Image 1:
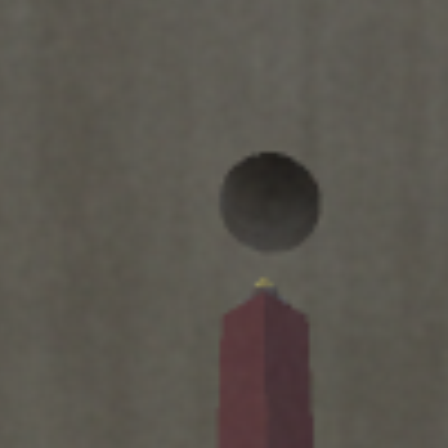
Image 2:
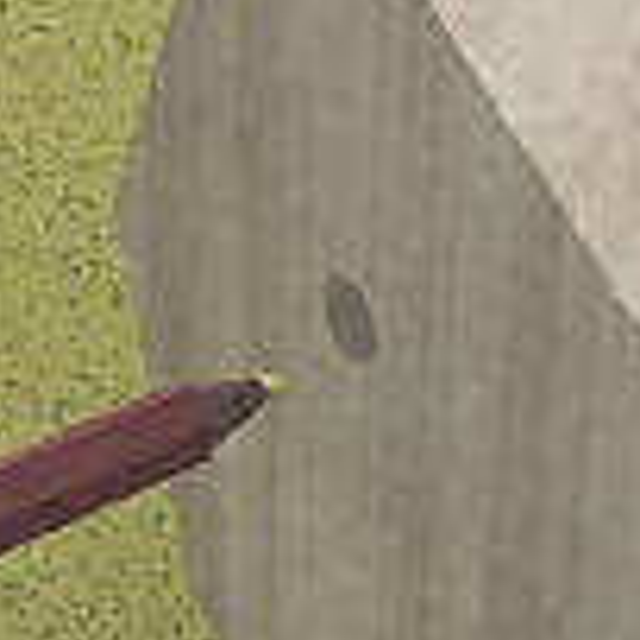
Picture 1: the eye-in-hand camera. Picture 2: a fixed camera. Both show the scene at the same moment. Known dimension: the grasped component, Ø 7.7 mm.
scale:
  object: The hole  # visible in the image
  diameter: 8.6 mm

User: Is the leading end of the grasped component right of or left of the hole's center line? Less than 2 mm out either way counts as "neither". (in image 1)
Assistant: neither
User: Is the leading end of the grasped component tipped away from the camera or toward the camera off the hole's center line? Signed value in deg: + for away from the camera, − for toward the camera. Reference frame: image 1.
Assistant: 1.3
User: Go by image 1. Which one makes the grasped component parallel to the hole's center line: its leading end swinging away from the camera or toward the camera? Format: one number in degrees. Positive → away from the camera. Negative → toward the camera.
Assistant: -1.3
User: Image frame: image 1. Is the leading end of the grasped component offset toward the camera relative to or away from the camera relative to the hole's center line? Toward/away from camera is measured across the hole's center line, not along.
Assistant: Away
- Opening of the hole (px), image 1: [270, 203]
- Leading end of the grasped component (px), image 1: [263, 283]
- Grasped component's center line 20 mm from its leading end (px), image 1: [264, 401]
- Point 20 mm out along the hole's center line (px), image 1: [245, 307]
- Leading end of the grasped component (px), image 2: [283, 380]
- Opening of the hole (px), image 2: [349, 319]
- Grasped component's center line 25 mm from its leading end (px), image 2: [46, 486]
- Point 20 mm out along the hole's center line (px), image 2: [150, 389]
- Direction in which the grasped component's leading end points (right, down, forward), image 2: [0.81, -0.34, 0.48]
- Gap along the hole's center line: 6.8 mm
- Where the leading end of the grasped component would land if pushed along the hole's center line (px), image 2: [348, 356]
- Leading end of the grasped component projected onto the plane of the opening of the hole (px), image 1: [271, 249]
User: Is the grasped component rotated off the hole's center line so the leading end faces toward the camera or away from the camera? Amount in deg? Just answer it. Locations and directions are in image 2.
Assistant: Away, 4.3°
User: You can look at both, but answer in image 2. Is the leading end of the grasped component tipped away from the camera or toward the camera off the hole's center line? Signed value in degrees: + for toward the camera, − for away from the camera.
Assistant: -4.3
